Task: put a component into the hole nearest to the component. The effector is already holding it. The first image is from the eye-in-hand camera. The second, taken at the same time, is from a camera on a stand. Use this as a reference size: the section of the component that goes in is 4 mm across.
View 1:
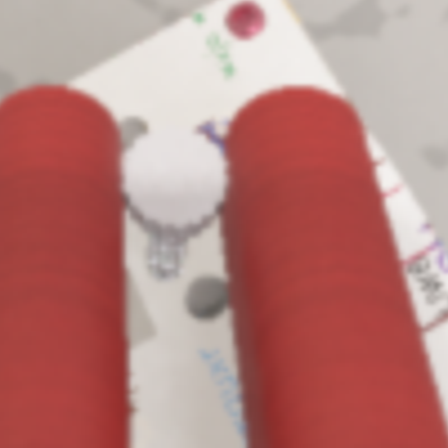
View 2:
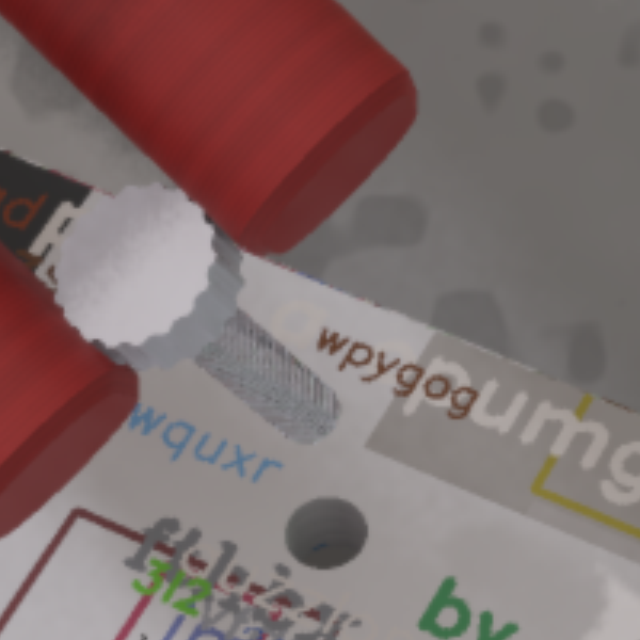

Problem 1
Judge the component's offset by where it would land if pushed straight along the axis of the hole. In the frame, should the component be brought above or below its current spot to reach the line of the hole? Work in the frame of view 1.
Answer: Above
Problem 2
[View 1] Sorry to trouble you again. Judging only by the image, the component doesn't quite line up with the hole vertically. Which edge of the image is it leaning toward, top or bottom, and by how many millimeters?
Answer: Bottom, 1.1 mm
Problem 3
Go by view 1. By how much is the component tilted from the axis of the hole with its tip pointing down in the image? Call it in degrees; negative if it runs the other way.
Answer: -6
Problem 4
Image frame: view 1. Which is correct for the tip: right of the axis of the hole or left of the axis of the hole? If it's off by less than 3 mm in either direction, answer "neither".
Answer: neither
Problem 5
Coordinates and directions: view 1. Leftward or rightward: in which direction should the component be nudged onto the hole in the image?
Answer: Rightward
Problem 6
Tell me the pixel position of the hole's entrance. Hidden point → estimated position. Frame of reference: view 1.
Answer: (206, 297)
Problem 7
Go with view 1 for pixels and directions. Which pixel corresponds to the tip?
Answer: (164, 263)
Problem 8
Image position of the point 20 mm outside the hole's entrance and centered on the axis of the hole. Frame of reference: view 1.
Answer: (149, 214)
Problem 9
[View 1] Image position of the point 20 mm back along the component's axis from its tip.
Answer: (173, 186)
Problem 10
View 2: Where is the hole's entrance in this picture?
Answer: (326, 533)
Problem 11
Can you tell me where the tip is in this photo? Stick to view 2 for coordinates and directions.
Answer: (311, 414)
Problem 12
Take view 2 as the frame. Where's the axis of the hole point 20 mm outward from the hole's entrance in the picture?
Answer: (292, 360)
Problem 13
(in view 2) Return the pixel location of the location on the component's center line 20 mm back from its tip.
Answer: (155, 283)
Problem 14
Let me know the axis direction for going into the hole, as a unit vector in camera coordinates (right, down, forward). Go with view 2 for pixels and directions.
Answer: [-0.03, 0.52, 0.86]
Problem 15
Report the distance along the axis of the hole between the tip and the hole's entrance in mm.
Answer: 11.5 mm
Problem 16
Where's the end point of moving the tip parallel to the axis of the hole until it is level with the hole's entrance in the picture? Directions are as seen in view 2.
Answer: (329, 510)
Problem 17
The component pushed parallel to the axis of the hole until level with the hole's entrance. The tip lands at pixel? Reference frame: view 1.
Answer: (197, 309)
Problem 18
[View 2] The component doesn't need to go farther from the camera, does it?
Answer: No, it doesn't.
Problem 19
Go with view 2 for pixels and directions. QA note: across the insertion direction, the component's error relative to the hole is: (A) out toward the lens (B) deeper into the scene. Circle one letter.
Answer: B
